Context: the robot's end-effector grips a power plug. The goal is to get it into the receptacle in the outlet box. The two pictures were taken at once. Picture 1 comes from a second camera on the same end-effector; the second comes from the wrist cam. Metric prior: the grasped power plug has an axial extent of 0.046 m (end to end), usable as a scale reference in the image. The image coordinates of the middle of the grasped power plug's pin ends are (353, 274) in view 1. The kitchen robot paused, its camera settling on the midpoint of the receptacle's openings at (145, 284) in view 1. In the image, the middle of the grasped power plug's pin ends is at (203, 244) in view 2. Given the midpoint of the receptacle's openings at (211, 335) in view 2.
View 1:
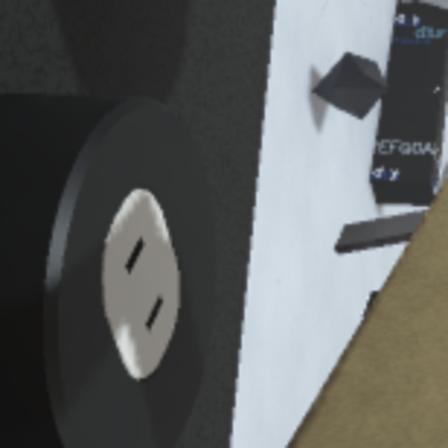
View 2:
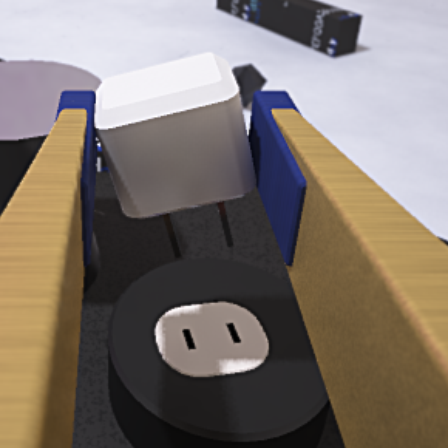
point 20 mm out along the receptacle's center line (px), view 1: (271, 289)
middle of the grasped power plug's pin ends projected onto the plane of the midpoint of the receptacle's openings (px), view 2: (194, 341)
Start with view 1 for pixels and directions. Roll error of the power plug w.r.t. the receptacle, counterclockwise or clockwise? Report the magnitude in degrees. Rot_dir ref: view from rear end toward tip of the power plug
clockwise, 10 degrees
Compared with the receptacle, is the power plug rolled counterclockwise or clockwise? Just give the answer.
clockwise
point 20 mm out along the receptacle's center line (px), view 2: (217, 280)
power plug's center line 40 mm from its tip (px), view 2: (165, 104)
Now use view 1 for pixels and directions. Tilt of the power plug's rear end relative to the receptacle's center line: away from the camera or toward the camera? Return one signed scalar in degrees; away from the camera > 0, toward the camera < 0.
-10
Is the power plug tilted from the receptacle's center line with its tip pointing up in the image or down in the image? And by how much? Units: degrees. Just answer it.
down, 12 degrees
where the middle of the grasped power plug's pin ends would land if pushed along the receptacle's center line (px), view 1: (134, 266)
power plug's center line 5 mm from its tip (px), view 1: (383, 268)
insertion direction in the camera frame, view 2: [0.00, 0.89, 0.46]
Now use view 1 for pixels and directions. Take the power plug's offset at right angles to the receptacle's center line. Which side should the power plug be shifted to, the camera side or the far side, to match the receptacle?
The far side, 4.4 mm.
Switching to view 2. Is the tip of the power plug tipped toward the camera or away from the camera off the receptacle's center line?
away
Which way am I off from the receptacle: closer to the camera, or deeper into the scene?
Closer to the camera.
